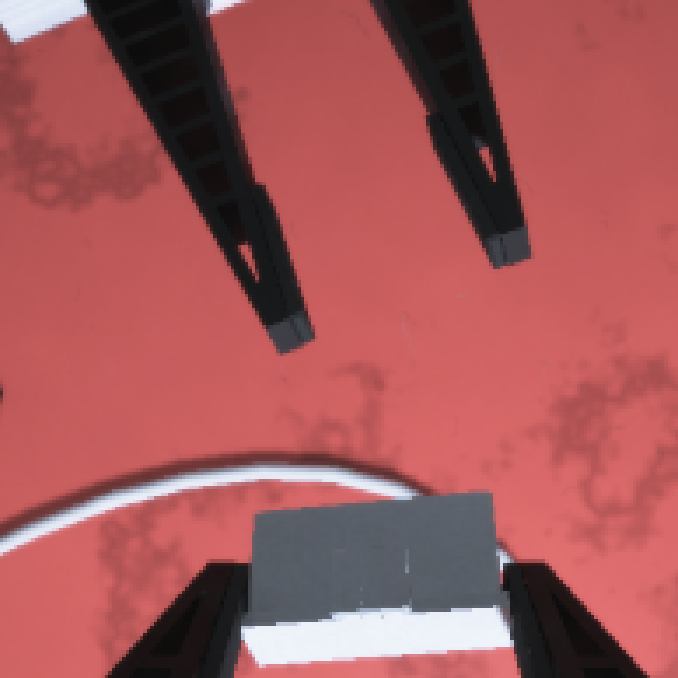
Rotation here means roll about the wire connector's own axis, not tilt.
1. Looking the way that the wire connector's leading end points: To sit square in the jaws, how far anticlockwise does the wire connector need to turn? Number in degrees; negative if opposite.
-9
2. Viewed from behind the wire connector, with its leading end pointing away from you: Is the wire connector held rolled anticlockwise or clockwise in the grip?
Anticlockwise
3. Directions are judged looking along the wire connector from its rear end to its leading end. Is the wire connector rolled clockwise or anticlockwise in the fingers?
Anticlockwise
